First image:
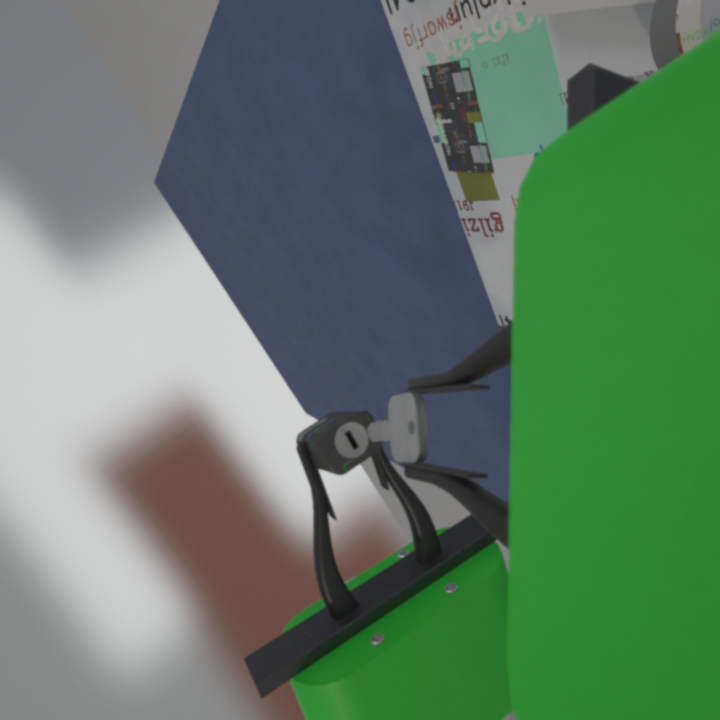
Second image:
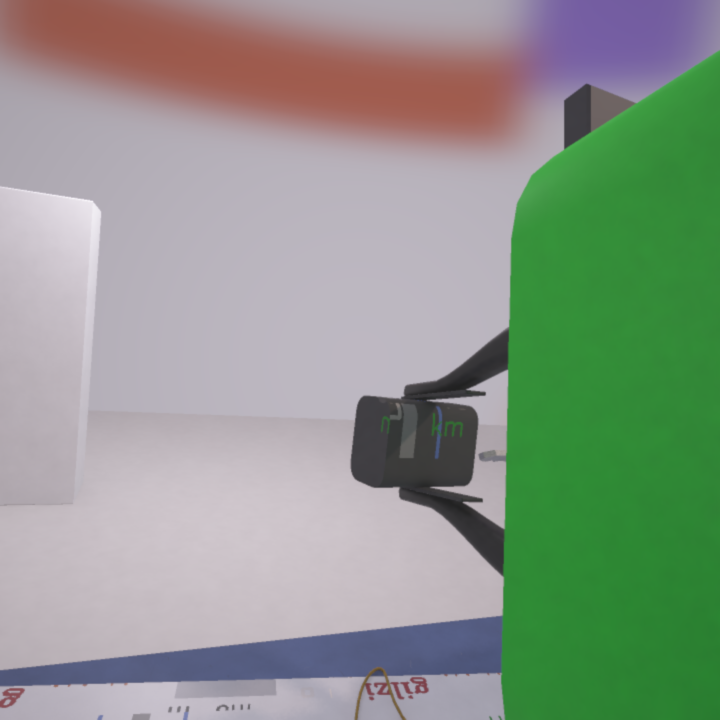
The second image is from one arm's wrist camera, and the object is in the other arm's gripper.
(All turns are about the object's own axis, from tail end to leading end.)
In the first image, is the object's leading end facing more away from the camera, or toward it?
Away

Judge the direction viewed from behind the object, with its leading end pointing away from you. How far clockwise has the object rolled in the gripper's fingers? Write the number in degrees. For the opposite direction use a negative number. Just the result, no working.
-6
